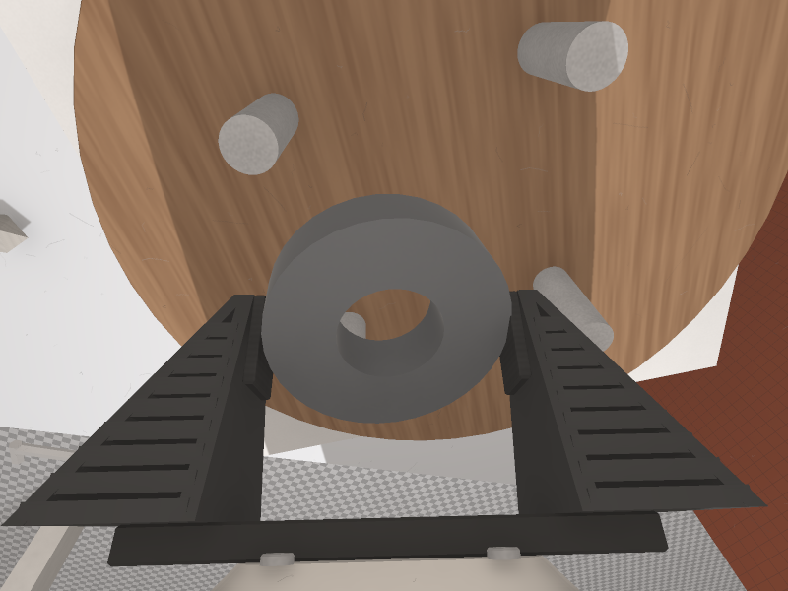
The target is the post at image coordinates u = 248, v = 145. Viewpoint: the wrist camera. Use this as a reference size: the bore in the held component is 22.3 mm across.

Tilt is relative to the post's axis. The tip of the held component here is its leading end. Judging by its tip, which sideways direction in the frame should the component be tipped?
Right
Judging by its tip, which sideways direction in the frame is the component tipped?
Left
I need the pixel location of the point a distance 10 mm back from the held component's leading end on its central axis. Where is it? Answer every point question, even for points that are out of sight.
x=389, y=327
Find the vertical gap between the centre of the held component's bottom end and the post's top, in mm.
17.3
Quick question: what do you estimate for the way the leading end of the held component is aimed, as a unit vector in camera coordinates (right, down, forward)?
[-0.14, -0.53, 0.84]
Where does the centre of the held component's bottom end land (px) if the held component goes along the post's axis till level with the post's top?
x=381, y=266
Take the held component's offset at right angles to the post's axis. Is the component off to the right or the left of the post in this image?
The right
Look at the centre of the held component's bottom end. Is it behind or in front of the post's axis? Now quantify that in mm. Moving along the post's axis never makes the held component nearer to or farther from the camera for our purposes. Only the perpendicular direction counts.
20.6 mm behind
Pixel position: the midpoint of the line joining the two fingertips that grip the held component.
x=386, y=305
